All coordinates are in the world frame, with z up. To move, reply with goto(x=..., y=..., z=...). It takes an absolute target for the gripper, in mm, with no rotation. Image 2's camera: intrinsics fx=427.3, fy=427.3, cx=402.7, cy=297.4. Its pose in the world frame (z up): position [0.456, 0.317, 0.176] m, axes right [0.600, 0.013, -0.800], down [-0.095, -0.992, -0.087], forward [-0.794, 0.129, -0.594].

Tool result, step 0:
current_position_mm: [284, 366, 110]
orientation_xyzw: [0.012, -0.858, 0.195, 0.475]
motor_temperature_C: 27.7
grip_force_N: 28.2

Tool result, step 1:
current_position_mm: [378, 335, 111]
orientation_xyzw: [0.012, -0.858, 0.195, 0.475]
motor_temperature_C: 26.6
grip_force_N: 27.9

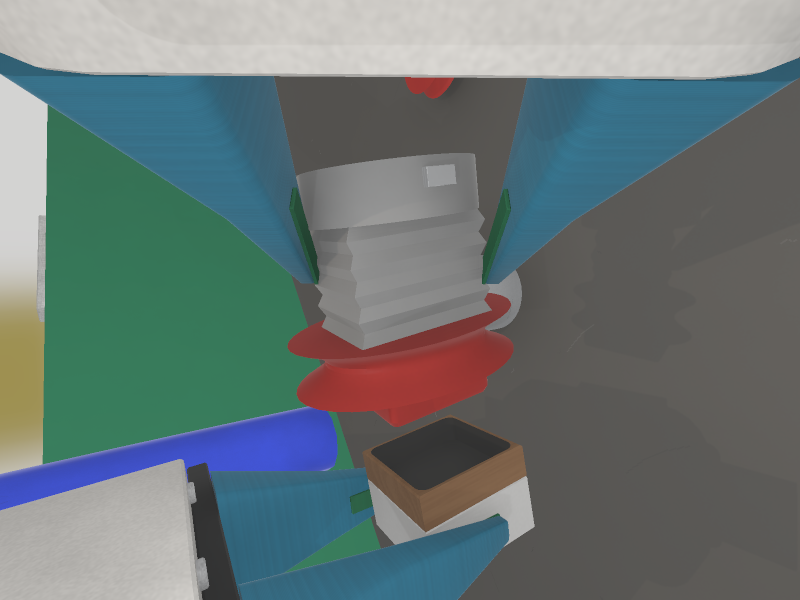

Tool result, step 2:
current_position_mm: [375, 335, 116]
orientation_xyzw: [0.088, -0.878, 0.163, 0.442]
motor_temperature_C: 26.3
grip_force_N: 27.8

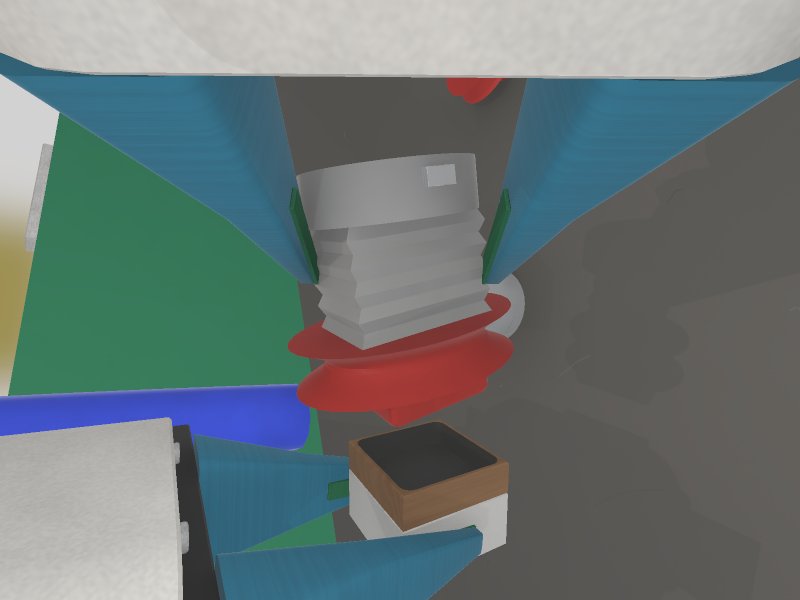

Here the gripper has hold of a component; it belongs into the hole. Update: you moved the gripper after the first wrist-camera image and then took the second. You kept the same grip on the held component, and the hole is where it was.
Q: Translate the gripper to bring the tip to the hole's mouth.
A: goto(x=368, y=317, z=106)
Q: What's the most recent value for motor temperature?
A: 26.3 C
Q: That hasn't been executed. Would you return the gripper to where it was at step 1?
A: goto(x=378, y=335, z=111)
